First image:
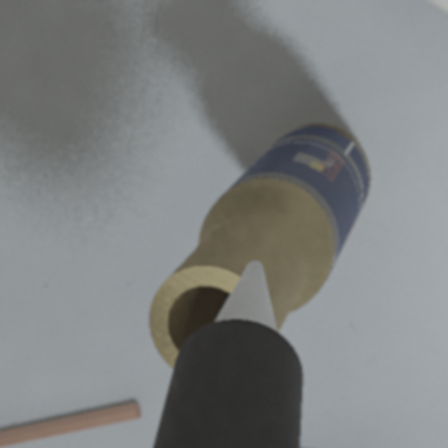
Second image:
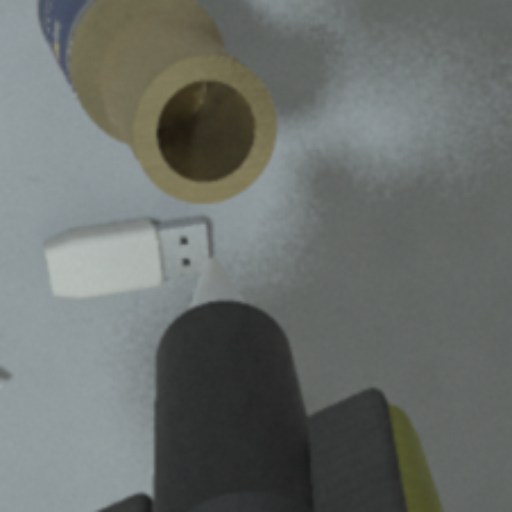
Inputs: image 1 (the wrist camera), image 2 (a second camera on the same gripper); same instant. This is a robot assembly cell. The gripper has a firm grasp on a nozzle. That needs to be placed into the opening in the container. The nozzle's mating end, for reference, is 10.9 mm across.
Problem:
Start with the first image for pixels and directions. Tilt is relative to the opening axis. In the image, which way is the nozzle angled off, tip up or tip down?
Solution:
Tip up
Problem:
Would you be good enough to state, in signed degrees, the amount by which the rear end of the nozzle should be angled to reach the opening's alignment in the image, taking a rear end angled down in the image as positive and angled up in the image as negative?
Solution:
-6°
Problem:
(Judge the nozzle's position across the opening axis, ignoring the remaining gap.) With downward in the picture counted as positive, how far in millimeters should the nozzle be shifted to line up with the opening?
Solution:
+12.6 mm
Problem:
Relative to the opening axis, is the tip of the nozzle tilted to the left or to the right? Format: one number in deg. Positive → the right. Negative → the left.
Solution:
-9
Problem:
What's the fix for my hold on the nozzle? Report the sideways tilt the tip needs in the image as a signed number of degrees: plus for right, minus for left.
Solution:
9°
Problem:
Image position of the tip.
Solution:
[254, 268]
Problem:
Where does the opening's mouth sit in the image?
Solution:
[209, 327]
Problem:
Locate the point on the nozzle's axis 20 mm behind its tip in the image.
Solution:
[244, 334]
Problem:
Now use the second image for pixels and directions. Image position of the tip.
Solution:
[212, 265]
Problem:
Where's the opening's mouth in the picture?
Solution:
[206, 132]
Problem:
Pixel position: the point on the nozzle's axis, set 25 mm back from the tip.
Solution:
[221, 343]
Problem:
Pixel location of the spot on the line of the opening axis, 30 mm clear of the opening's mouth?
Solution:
[267, 202]
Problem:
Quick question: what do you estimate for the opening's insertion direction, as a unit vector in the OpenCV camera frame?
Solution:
[-0.26, -0.50, 0.83]
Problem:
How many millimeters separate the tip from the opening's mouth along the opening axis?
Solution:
8.2 mm
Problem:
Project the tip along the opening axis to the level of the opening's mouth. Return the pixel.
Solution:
[199, 244]
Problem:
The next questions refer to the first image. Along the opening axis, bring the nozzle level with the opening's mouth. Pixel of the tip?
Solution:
[267, 251]
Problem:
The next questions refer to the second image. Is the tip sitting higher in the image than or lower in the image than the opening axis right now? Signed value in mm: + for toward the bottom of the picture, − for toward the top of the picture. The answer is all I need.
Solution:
15.3
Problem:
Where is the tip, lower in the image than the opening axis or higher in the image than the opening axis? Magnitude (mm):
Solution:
15.3 mm lower
